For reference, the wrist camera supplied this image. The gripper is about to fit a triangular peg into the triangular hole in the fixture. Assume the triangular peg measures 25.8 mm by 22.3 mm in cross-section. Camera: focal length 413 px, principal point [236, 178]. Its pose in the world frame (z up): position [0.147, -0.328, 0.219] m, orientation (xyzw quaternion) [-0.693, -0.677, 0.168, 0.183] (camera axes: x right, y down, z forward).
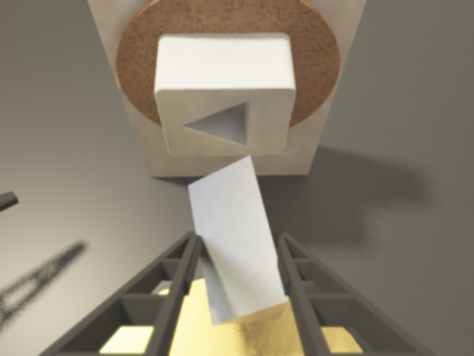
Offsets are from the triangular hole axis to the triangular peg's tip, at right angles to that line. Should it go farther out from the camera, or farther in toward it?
Farther in toward the camera, 1.3 mm.

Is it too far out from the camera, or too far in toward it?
Too far out from the camera, 1.3 mm.

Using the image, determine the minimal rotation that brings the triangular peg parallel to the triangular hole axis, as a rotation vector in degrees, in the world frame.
[0, 1, -10]

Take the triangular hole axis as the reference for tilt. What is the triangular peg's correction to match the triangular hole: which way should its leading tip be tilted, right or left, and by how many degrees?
Right, 10 degrees

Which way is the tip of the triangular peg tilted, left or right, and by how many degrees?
Left, 10 degrees

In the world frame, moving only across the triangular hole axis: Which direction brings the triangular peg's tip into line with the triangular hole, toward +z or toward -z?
+z

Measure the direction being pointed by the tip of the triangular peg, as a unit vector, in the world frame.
[-0.98, -0.18, -0.02]

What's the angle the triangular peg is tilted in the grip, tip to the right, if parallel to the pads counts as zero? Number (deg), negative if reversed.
-12

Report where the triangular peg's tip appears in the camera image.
[228, 178]

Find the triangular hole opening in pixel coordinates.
[225, 126]

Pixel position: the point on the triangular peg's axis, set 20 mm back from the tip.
[240, 228]

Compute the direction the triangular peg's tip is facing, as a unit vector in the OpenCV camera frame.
[-0.20, -0.85, 0.48]

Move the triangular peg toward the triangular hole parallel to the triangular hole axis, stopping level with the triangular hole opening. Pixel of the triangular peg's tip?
[227, 128]
